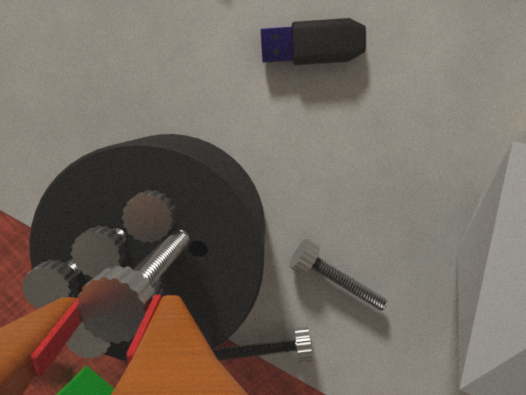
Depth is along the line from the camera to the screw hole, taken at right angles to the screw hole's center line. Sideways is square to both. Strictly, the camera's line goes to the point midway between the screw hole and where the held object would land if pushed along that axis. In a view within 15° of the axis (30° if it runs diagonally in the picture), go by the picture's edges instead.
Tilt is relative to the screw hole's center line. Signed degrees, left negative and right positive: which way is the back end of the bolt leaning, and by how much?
-5°

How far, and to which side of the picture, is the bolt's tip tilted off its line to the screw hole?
5° to the right

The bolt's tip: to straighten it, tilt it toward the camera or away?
Away, by 4°.

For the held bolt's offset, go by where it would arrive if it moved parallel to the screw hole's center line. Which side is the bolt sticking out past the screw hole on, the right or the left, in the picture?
left

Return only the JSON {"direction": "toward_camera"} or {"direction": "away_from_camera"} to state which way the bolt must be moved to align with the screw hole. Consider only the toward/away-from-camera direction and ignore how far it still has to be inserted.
{"direction": "away_from_camera"}

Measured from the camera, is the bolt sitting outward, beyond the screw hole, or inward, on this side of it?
Inward
